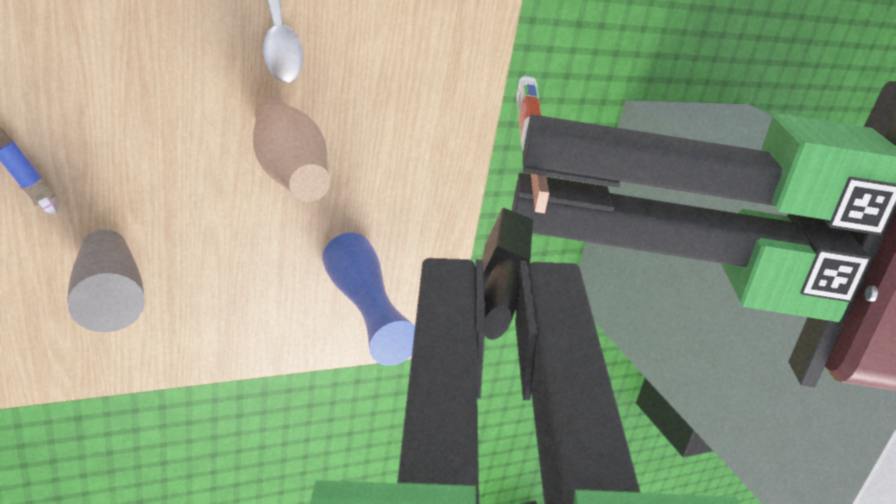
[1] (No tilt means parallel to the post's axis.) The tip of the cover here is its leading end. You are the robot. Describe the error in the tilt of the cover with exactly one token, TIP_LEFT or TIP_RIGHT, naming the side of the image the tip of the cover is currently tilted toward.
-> TIP_RIGHT
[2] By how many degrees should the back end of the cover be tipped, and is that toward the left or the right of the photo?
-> 4.2°, toward the right.
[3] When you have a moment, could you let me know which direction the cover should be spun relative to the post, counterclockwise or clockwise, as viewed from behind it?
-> Counterclockwise
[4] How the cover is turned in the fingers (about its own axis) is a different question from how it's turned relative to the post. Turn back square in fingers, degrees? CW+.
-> -19.3°
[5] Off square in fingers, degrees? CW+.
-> +19.3°
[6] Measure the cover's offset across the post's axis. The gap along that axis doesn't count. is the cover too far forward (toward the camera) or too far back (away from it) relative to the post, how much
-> too far forward, 2.5 mm
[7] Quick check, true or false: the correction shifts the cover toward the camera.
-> False
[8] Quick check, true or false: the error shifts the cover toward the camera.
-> True
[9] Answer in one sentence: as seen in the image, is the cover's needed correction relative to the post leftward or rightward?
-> Its needed correction is rightward.
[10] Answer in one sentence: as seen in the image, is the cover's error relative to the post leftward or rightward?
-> Its error is leftward.
